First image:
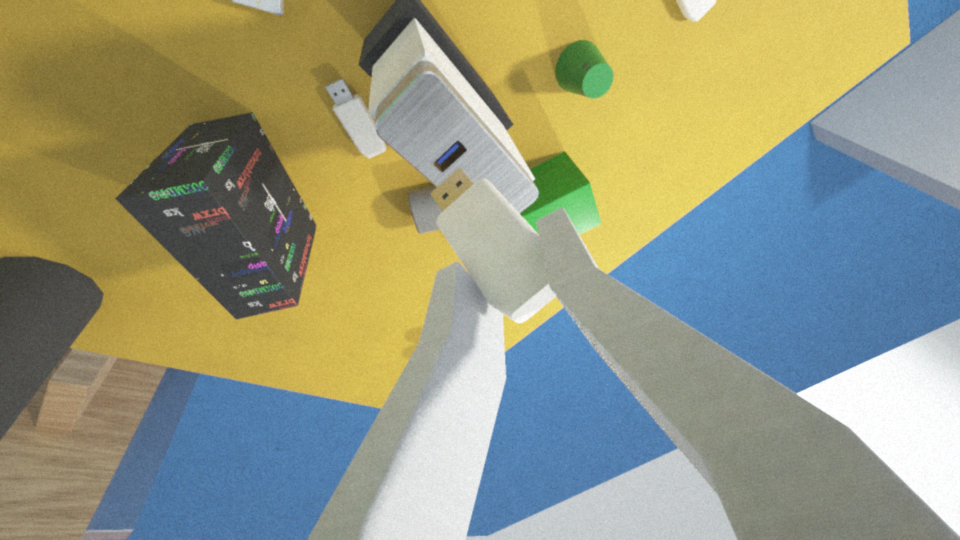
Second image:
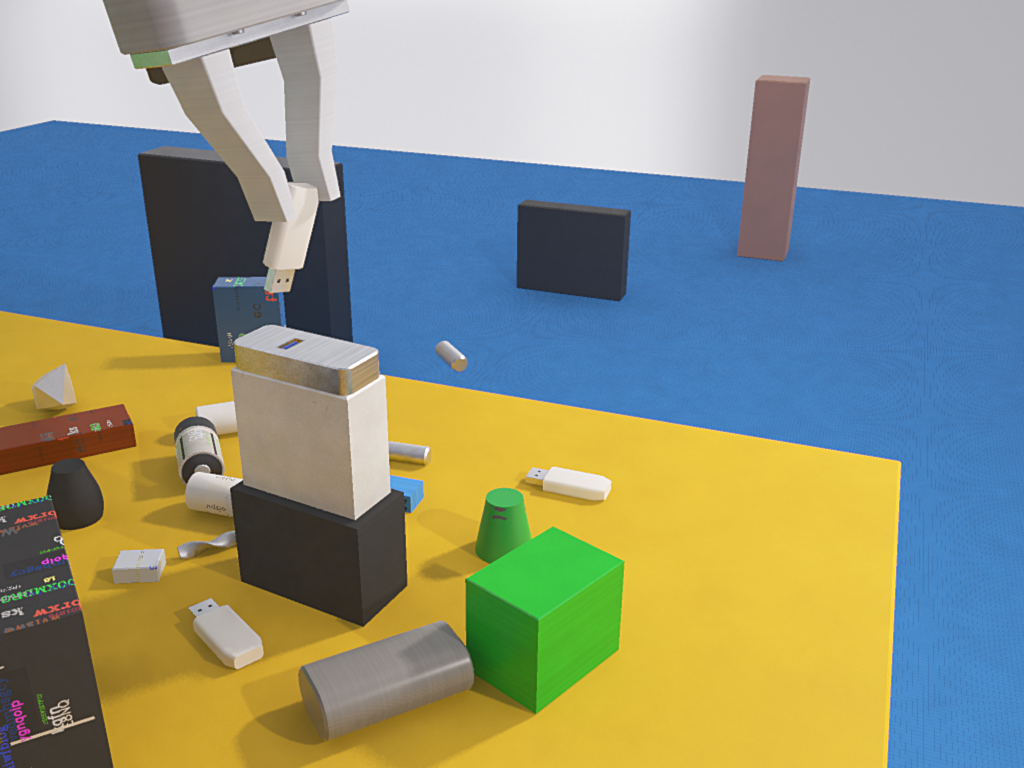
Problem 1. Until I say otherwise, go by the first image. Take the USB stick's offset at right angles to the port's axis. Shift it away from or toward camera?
Away
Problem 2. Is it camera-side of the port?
Yes.
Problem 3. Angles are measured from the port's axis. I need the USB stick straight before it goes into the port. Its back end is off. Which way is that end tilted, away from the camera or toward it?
Away from the camera.
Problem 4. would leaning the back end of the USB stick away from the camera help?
no
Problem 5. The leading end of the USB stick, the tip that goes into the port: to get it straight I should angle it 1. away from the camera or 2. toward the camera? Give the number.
1
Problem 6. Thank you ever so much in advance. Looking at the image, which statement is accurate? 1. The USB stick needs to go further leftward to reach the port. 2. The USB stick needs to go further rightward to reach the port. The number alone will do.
2
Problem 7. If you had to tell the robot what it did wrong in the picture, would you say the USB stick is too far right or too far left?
I'd say it's too far left.
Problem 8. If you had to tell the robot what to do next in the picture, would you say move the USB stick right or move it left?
I'd say move it right.
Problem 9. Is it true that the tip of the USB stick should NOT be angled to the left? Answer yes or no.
yes
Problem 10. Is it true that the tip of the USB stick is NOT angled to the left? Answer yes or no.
no
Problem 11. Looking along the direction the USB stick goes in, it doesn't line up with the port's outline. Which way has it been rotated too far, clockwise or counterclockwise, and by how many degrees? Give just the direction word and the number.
clockwise 7
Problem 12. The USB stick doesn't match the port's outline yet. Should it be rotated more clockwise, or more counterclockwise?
It should be rotated more counterclockwise.
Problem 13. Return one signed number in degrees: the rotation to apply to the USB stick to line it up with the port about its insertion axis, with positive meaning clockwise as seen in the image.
-7
